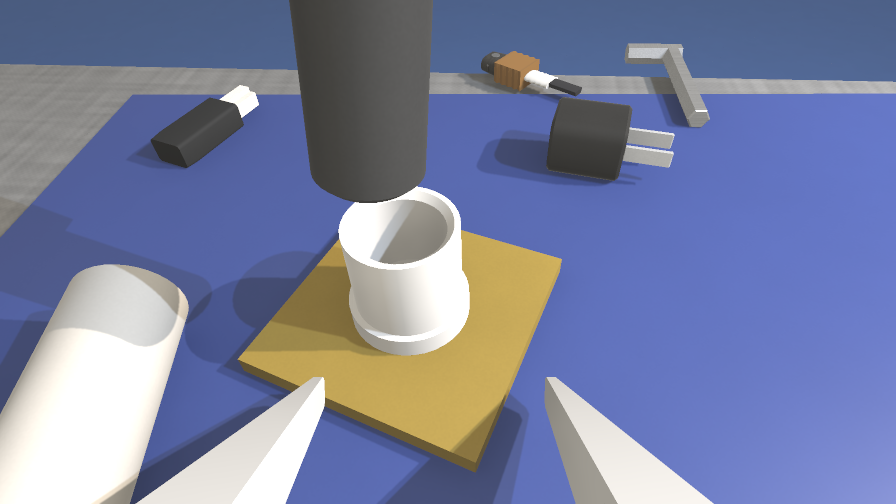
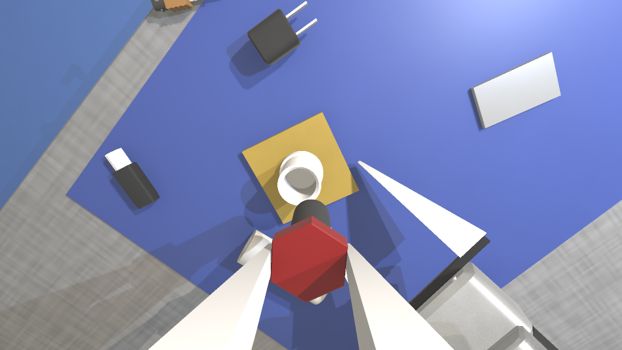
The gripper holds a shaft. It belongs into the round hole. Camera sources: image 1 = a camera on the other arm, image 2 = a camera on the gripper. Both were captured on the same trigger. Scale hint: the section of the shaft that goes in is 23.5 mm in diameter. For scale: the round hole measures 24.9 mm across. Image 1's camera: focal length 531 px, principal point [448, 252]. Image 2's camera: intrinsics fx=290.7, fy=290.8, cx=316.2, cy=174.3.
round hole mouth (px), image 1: [399, 224]
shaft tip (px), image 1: [369, 175]
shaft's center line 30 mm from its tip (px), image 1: [363, 27]
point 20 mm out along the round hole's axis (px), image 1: [391, 162]
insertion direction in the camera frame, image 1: [0.04, 0.70, 0.72]
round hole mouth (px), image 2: [299, 185]
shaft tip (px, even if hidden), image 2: [311, 215]
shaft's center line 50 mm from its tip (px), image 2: [309, 248]
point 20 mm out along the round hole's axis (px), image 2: [297, 195]
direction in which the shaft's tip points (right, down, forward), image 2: [0.00, -0.18, 0.98]
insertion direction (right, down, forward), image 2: [0.00, -0.31, 0.95]
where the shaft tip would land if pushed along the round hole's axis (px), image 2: [312, 199]
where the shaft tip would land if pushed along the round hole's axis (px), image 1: [385, 264]

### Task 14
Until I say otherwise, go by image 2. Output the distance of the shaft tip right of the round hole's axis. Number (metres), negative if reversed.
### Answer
0.0104

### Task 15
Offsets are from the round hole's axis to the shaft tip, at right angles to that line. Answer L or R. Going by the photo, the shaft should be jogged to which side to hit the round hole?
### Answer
L

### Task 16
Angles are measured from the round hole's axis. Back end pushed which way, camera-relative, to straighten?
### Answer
Away from the camera.

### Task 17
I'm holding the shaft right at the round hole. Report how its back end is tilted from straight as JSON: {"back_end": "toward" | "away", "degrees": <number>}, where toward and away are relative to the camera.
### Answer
{"back_end": "toward", "degrees": 7}

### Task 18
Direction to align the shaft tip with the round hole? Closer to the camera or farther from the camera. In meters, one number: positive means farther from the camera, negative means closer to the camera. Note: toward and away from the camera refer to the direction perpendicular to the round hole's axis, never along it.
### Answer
-0.0101

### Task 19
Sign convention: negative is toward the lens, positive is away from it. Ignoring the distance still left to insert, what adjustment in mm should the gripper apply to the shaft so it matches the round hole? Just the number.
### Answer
-10.1

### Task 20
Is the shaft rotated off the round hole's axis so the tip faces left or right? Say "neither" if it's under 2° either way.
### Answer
neither

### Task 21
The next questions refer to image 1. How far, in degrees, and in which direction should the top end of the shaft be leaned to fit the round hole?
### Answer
6° to the left

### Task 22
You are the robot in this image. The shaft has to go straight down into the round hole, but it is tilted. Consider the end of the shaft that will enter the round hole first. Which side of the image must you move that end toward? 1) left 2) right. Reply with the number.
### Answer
2
